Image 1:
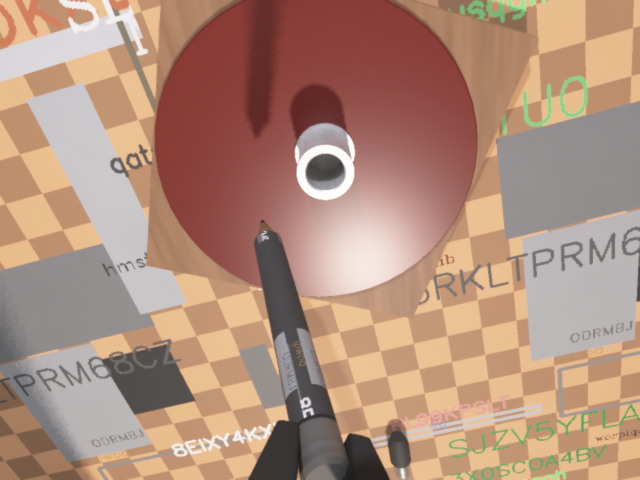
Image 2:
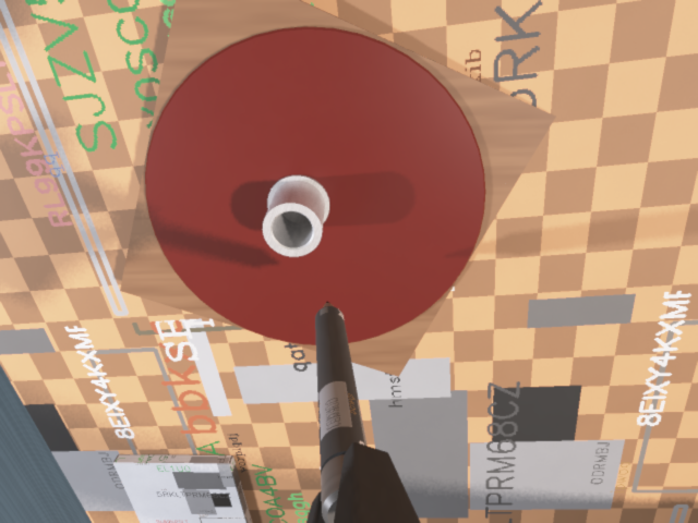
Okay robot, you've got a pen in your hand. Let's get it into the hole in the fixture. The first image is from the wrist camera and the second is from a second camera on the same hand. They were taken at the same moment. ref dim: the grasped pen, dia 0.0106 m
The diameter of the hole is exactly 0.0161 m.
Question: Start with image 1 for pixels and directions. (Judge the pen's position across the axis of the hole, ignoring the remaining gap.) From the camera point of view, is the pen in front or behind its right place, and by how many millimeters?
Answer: Behind, 21.2 mm
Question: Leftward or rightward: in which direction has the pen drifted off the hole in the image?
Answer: Leftward
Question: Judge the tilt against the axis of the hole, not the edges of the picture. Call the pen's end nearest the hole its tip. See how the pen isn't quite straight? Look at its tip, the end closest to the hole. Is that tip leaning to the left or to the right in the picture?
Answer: Left
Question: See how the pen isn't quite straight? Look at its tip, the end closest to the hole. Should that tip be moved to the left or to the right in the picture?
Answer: Right
